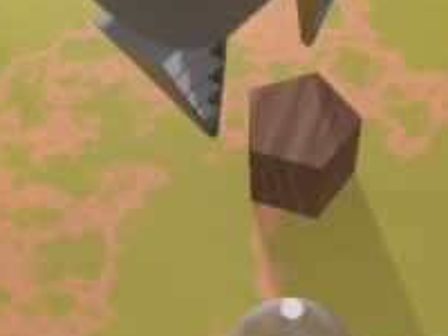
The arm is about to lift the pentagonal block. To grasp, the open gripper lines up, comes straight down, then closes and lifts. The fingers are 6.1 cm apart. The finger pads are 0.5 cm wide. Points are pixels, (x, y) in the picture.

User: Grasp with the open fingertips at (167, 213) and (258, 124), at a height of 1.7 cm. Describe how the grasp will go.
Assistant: A finger hits the pentagonal block on the way in.
